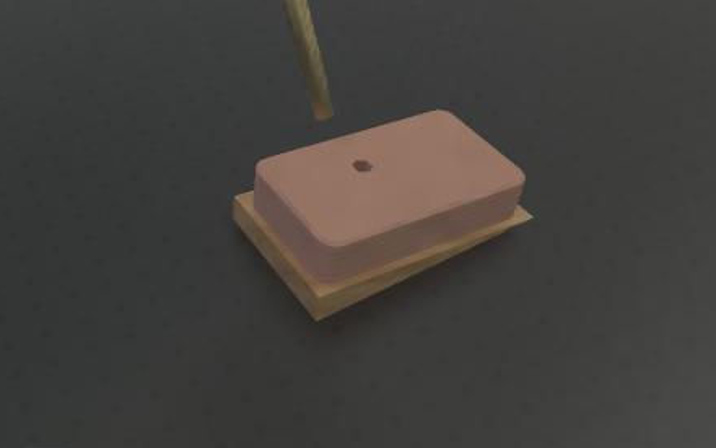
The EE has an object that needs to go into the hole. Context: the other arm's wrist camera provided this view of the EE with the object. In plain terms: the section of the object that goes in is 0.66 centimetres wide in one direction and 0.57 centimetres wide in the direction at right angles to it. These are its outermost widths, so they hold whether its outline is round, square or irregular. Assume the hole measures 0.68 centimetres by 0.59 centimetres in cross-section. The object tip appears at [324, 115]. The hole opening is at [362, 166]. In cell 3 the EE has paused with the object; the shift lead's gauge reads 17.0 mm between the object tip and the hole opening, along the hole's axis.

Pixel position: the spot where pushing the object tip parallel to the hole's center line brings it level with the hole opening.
[317, 160]
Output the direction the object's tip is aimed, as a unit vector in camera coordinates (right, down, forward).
[0.26, 0.77, 0.58]
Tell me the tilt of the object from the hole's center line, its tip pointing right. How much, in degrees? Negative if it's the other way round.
19
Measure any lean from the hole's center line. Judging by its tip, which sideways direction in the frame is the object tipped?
Right
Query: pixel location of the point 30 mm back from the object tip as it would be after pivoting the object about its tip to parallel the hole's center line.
[338, 26]
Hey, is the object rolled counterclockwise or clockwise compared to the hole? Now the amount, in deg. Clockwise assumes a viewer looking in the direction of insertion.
Unclear from this view: probably between 47 degrees clockwise and 16 degrees clockwise. I'd look again from closer, or from another side.
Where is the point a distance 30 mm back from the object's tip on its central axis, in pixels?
[301, 28]
